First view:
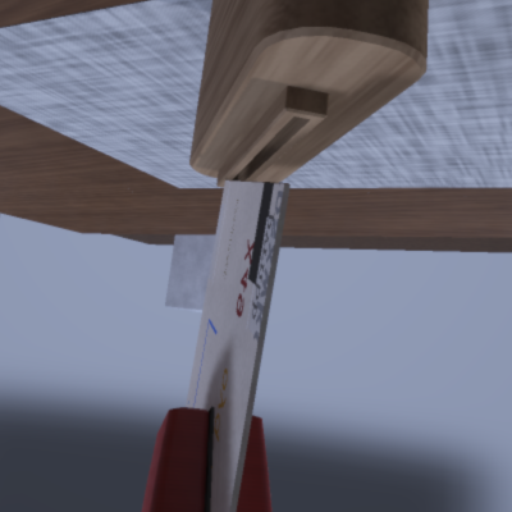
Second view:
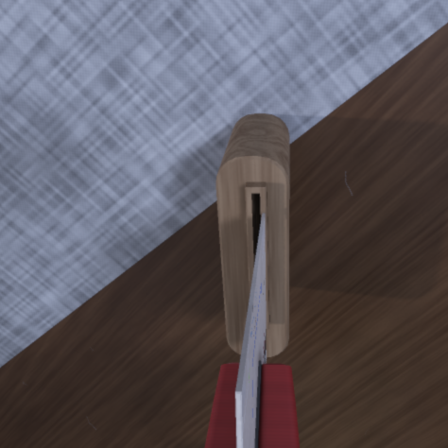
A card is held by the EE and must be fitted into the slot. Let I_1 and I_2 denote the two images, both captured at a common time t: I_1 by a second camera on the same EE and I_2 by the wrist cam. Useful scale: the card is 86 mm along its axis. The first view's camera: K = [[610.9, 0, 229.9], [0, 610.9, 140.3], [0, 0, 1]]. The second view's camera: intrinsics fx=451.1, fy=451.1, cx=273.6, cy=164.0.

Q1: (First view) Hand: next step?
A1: Swing the card's rear end 3.4° right and 12.1° closer to the camera, pivoting on its leading end. Shift the card 1 mm right and 6 mm farther from the camera. Then guide it straight in.
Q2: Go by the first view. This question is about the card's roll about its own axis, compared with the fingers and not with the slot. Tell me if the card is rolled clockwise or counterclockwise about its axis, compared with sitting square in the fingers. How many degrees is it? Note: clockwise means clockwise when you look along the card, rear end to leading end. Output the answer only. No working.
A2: Counterclockwise, 0.1°
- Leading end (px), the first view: [250, 181]
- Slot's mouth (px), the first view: [259, 160]
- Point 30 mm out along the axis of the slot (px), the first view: [242, 315]
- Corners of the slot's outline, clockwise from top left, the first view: [293, 116], [311, 119], [237, 188], [225, 186]
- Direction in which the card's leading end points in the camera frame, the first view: [0.17, -0.98, 0.08]
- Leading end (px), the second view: [264, 288]
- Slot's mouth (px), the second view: [257, 264]
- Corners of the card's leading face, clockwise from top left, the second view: [262, 216], [265, 216], [266, 355], [263, 355]
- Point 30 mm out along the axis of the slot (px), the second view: [251, 327]
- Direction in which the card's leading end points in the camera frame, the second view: [0.02, -0.20, 0.98]
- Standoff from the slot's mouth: 6 mm
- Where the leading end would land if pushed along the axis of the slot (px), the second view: [265, 277]
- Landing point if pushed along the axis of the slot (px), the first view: [253, 151]
